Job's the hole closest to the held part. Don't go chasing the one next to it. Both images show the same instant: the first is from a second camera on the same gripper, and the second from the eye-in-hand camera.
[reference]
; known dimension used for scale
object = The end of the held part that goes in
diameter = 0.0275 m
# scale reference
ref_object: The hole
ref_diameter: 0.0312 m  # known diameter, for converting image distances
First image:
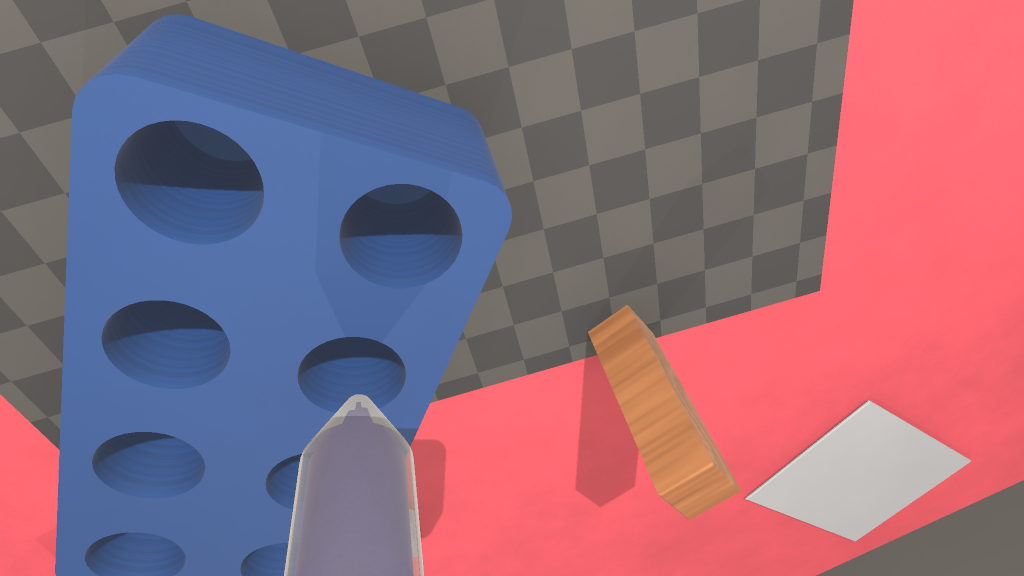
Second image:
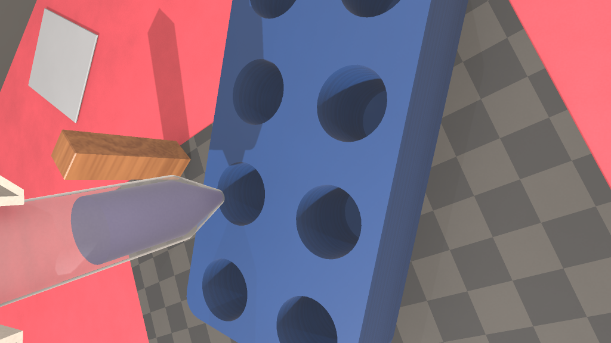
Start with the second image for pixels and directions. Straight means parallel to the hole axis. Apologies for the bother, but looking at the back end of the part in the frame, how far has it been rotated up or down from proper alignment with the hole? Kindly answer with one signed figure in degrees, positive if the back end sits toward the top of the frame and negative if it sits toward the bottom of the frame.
-8°
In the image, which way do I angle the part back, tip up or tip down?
Tip down
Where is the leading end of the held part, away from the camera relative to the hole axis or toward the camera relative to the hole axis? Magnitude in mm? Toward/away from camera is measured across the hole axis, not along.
2.0 mm away
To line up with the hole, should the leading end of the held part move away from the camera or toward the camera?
Toward
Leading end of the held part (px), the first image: [358, 404]
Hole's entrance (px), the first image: [352, 377]
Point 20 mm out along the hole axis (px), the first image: [351, 428]
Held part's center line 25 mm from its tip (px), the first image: [357, 466]
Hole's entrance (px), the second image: [239, 193]
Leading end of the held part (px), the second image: [219, 196]
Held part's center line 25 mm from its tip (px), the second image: [175, 208]
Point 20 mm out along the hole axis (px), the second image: [209, 195]
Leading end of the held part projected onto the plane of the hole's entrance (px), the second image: [237, 195]
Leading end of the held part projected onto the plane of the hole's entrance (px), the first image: [359, 374]
